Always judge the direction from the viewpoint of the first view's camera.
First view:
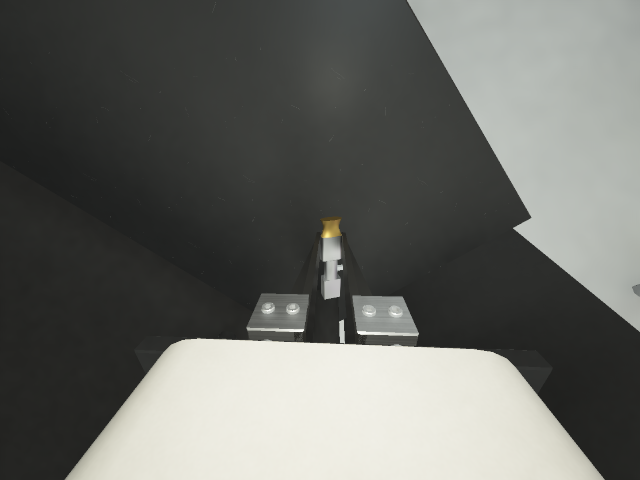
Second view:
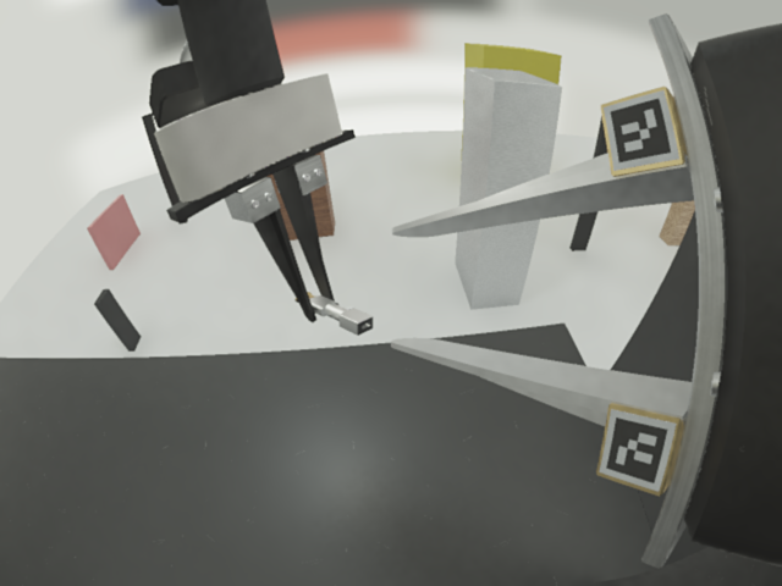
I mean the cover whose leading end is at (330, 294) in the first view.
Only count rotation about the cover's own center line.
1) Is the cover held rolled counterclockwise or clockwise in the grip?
counterclockwise

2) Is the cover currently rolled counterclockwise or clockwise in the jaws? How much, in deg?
counterclockwise, 18.4 degrees

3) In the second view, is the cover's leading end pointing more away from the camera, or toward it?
toward
